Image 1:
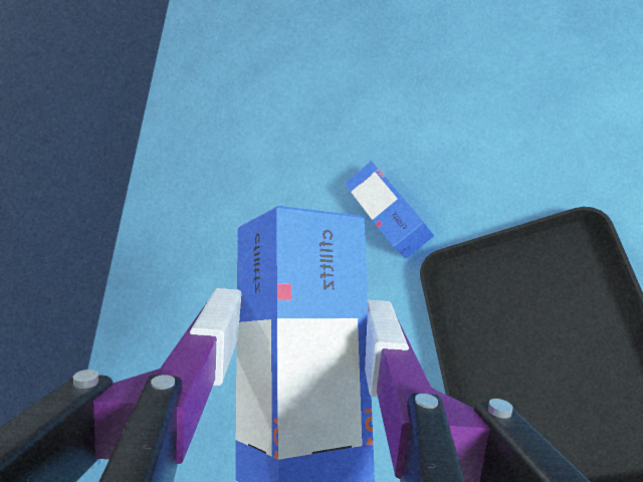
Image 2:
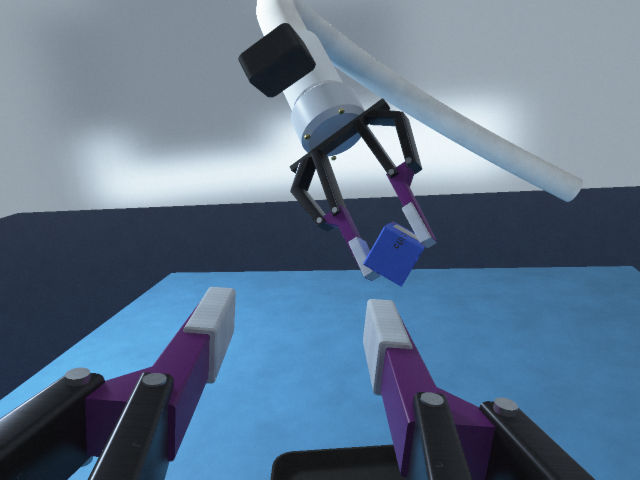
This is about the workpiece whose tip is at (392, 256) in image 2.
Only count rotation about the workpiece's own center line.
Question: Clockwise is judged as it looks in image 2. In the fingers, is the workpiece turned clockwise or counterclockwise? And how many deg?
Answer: Counterclockwise, 28°

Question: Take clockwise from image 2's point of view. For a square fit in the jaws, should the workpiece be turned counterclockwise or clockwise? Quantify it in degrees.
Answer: Clockwise, 28°

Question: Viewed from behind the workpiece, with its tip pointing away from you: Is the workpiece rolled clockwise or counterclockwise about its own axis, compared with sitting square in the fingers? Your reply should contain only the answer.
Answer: Clockwise

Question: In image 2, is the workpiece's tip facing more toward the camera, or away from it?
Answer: Toward
